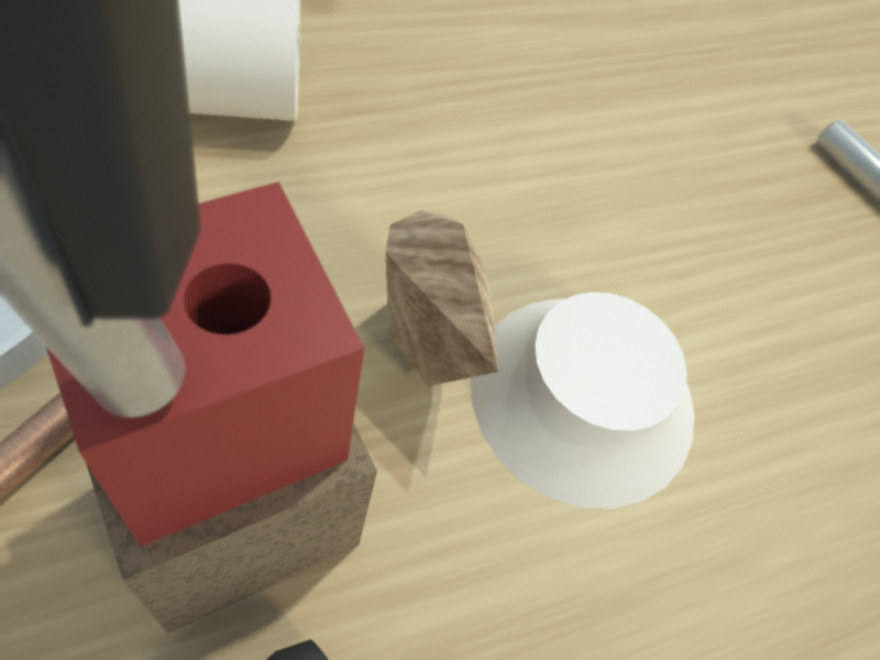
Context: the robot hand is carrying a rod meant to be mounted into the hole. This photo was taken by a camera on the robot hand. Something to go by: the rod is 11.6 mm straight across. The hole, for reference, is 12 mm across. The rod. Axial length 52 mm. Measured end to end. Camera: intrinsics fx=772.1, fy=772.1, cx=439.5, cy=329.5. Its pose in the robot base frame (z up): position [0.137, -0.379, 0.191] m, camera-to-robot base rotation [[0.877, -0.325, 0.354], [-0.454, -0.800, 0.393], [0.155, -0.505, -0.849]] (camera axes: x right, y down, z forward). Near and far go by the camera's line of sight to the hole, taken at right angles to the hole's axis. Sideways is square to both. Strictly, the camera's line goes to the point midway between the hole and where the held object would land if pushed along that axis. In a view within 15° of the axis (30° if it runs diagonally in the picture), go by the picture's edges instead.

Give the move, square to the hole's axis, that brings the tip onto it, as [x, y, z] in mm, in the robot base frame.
[14.3, 8.9, 0.0]

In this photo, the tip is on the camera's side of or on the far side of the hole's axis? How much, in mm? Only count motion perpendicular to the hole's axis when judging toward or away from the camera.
10.6 mm to the camera's side

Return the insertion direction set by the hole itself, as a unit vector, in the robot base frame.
[0.00, 0.00, -1.00]

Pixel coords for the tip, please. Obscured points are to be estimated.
(142, 379)

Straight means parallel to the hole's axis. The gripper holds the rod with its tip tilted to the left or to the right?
The tip is tilted to the right.

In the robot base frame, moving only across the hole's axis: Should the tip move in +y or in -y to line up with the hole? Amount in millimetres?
8.9 mm +y

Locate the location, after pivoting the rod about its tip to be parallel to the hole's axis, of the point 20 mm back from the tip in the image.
(110, 295)

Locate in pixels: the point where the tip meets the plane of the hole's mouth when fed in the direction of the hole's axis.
(145, 385)

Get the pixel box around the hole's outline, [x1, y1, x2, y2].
[183, 263, 271, 334]

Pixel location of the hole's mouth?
(227, 298)

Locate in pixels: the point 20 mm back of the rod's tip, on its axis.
(79, 296)

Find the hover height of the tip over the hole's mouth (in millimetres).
1.8

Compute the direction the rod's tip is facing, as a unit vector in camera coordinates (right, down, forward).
[0.00, 0.50, 0.87]

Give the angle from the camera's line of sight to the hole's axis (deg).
33
